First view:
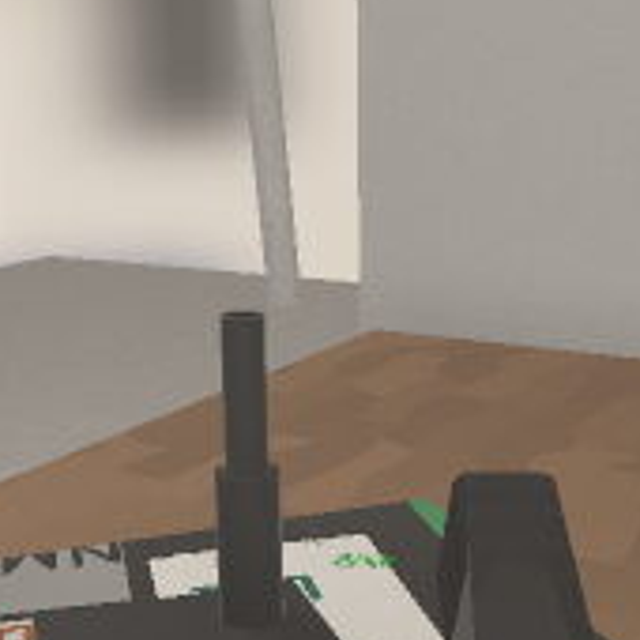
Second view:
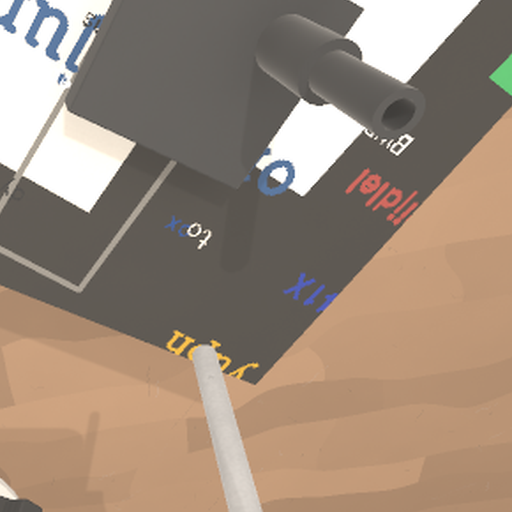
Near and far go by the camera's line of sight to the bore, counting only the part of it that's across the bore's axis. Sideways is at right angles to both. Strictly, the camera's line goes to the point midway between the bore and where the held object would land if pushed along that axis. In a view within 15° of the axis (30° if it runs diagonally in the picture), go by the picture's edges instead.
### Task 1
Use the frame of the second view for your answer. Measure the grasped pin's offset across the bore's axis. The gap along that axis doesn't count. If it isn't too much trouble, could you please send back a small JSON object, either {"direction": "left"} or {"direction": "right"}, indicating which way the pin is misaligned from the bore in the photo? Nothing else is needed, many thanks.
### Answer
{"direction": "left"}

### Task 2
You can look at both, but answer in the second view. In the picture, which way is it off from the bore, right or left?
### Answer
left

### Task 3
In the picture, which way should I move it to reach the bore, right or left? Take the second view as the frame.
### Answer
right

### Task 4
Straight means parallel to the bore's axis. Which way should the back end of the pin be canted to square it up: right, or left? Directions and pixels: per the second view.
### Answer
It should be canted right.

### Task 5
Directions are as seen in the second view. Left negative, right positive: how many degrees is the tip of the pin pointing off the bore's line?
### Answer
4°

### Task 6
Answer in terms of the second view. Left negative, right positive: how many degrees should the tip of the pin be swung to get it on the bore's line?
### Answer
-4°

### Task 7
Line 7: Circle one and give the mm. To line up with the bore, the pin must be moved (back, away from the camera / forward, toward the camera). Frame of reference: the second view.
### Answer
Forward, toward the camera, 9 mm

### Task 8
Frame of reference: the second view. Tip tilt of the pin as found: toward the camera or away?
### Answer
As found, the tip is tilted 4° away from the camera.

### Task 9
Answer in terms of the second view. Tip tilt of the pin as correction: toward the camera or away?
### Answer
As correction, the tip should be tilted 4° toward the camera.
